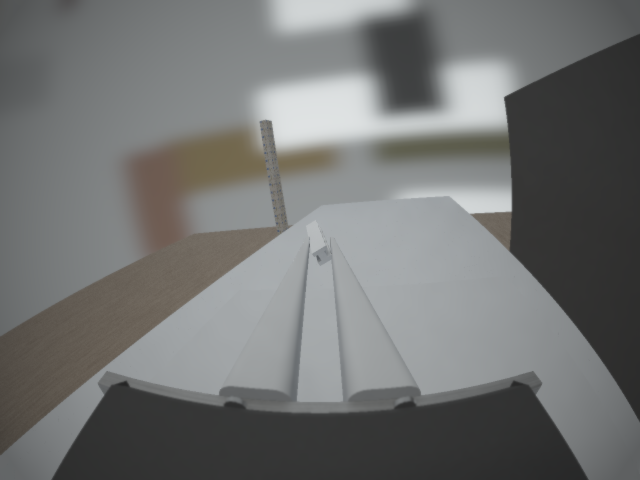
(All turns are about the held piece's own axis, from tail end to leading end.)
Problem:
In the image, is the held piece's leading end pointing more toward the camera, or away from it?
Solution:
away
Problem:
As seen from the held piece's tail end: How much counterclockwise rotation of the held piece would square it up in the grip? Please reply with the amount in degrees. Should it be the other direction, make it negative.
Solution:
-31
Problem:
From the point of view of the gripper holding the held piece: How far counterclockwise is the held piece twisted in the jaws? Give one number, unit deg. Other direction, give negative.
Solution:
31
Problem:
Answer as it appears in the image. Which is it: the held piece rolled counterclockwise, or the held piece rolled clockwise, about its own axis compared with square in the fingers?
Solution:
counterclockwise
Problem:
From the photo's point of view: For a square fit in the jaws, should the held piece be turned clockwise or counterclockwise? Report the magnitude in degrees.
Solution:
31° clockwise
